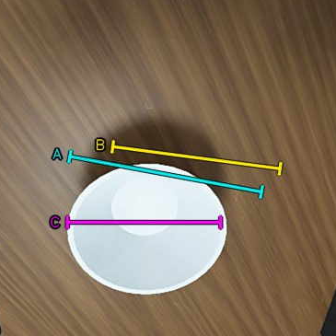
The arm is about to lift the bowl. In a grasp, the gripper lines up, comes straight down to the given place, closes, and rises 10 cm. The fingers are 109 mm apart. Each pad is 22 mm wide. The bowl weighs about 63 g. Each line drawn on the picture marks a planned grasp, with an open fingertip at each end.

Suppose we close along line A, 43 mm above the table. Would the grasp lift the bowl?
No
